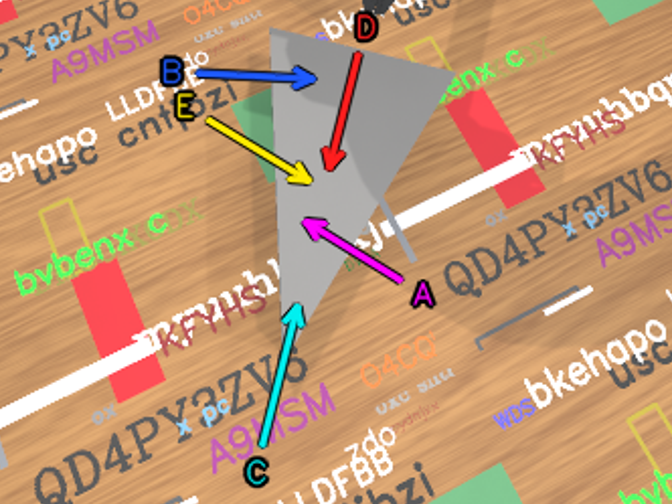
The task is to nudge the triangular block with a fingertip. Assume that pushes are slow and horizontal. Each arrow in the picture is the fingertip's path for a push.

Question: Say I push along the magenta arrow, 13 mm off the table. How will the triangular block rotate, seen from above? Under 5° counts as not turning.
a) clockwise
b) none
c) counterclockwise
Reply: a

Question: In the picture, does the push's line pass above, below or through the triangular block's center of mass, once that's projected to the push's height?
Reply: Below it

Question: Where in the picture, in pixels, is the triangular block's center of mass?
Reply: (331, 162)

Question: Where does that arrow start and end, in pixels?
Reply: From (399, 279) to (306, 222)
